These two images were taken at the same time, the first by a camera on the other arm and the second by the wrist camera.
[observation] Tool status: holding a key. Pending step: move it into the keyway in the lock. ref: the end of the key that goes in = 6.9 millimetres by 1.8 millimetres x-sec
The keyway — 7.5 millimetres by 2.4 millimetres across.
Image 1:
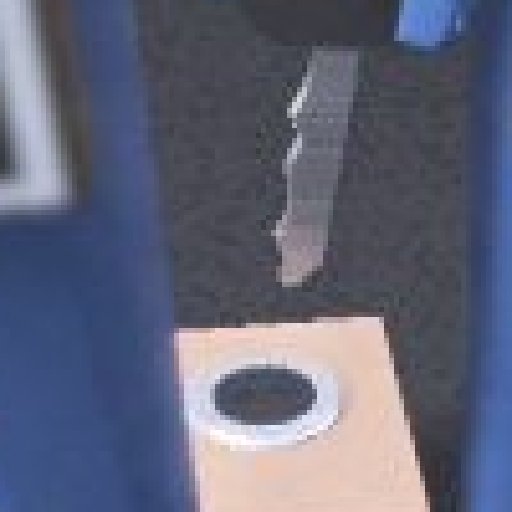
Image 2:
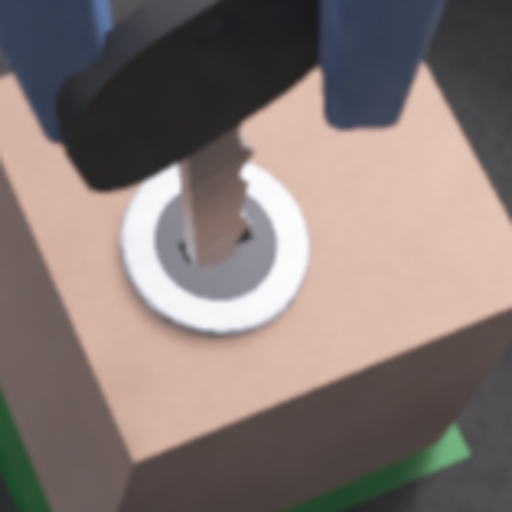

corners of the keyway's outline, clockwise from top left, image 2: (177, 243), (244, 218), (254, 239), (187, 264)
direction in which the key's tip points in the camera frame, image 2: [0.05, 0.48, 0.88]
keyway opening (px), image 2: (216, 241)

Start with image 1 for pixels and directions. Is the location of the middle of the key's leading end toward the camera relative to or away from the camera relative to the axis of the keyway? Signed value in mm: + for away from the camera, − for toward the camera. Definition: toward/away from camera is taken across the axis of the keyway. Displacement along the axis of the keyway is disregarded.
6

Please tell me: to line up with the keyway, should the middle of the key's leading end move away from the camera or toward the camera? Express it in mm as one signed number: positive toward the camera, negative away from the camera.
6
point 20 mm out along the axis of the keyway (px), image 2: (245, 159)
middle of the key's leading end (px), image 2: (222, 250)
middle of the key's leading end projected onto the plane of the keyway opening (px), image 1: (290, 368)
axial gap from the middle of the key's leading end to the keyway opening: 13 mm
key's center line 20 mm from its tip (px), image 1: (314, 136)

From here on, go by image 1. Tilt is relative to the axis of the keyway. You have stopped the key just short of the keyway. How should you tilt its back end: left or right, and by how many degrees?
Left, 10°

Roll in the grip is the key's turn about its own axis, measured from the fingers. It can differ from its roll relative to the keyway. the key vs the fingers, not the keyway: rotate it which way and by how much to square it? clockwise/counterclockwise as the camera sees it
clockwise, 31°

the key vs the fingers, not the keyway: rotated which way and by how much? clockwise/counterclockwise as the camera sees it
counterclockwise, 31°

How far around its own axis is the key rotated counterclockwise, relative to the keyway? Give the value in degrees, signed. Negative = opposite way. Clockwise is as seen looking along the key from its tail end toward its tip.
9

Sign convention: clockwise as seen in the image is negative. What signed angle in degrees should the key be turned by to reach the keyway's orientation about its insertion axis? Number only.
-9

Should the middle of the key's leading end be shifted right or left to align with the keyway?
left

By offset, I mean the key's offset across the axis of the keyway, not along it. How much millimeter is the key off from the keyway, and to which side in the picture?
3 mm to the right
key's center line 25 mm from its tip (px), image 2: (217, 155)
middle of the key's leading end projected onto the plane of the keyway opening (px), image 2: (204, 300)
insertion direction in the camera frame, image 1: [0.03, 0.77, 0.63]
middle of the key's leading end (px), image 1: (288, 280)
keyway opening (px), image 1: (264, 395)
